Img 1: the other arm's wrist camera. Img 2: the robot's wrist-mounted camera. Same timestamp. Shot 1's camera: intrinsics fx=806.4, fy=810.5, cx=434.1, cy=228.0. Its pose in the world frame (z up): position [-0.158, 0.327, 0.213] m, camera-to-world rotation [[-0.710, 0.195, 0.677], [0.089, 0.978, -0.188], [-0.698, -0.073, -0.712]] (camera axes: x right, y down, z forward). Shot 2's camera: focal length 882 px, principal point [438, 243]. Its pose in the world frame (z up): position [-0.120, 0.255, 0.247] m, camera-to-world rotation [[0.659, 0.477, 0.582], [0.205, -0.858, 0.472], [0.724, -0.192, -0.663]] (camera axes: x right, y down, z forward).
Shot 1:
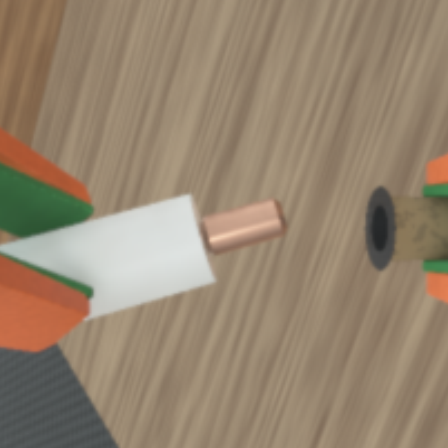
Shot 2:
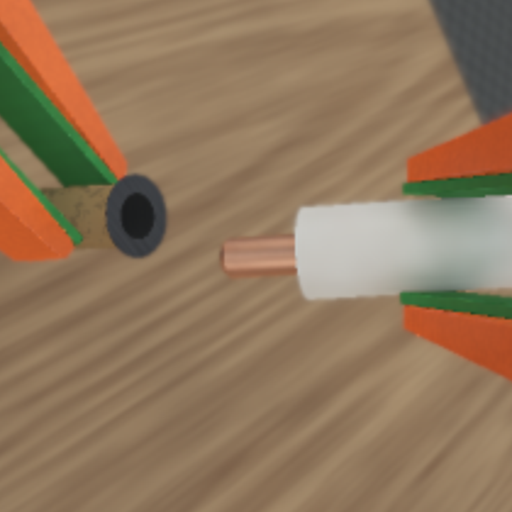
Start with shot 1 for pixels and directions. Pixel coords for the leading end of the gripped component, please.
[283, 215]
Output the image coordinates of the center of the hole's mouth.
[380, 228]
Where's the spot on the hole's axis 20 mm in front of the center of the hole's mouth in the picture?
[230, 228]
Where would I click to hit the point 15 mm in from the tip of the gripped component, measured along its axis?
[173, 246]
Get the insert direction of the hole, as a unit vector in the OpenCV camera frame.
[0.90, 0.00, 0.43]
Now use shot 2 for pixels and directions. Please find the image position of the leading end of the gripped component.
[224, 258]
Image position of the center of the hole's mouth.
[137, 216]
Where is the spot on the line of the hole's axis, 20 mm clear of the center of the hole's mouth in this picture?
[260, 212]
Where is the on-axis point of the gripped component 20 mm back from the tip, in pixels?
[373, 249]
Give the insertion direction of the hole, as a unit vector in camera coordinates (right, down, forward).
[-0.91, 0.01, 0.42]
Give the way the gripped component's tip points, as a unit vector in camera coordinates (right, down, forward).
[-1.00, 0.06, 0.07]
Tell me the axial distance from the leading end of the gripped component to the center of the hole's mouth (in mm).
11.5
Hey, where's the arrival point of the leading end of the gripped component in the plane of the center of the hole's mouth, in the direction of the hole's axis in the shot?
[157, 259]
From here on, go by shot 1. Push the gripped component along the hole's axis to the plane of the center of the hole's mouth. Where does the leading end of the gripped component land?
[362, 215]
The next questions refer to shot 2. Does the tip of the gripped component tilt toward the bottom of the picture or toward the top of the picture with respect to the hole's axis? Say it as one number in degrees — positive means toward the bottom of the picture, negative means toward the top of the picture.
3
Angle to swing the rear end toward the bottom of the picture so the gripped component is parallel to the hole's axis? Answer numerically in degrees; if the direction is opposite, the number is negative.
3
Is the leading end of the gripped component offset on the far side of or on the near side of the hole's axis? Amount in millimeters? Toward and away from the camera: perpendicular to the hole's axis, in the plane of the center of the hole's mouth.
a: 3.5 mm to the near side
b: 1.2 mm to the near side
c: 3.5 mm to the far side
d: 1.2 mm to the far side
c
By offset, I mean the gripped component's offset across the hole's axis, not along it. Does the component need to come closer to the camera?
Yes.
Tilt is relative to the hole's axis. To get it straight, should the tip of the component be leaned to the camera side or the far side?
Lean it 21° to the far side.
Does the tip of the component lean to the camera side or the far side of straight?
It leans to the camera side, by 21°.
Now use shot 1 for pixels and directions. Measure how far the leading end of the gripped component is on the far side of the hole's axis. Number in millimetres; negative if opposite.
6.7
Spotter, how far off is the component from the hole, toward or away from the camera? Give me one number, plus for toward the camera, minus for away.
-6.7 mm
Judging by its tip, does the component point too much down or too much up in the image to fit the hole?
up
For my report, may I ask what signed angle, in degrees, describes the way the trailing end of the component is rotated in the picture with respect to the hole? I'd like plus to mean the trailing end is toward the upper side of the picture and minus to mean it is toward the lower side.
-16°
